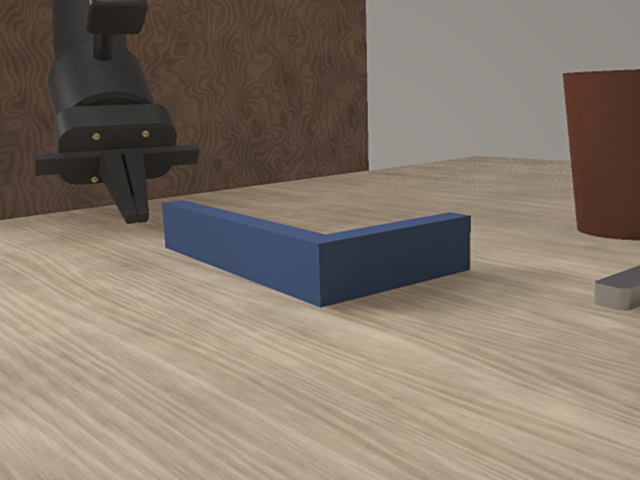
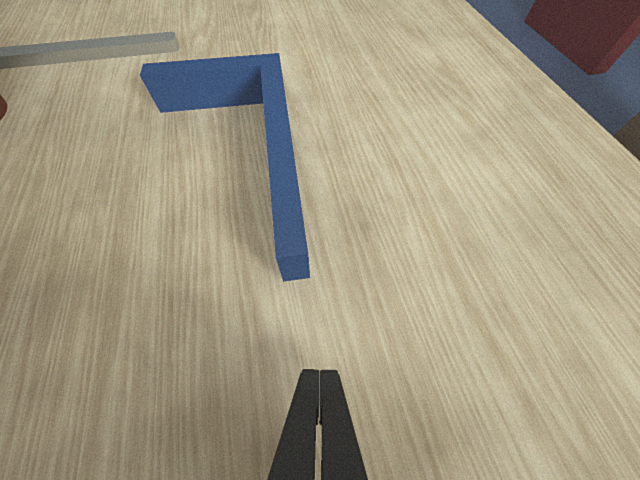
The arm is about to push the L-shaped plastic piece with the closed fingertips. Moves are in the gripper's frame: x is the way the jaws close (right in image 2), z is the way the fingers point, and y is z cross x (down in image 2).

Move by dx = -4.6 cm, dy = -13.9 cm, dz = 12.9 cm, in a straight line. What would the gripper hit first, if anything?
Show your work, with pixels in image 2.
Path of the gripper's tip: (319, 377) to (256, 61)
Height above the table: 1.2 cm to 3.4 cm
After 4.6 cm, a finger hits the L-shaped plastic piece at (284, 263).
Answer: The L-shaped plastic piece

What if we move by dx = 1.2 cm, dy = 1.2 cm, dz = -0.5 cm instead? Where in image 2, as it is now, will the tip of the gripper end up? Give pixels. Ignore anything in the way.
(349, 410)

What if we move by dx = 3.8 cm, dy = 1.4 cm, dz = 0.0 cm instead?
(409, 405)

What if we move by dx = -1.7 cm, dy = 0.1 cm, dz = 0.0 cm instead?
(278, 378)
